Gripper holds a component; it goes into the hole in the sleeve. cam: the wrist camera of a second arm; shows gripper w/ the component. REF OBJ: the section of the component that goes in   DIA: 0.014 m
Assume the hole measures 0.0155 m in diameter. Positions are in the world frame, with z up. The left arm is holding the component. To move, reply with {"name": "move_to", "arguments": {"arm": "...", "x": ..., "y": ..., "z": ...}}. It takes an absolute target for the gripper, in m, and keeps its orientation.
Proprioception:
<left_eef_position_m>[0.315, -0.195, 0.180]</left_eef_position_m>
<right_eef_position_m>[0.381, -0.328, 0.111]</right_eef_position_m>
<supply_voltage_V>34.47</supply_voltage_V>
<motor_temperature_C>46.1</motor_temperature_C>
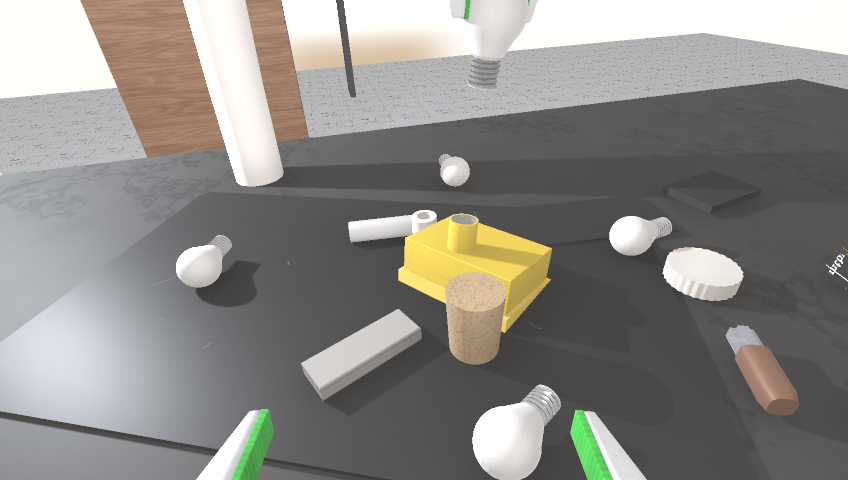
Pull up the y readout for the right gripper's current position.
-0.328 m

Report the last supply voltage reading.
34.47 V
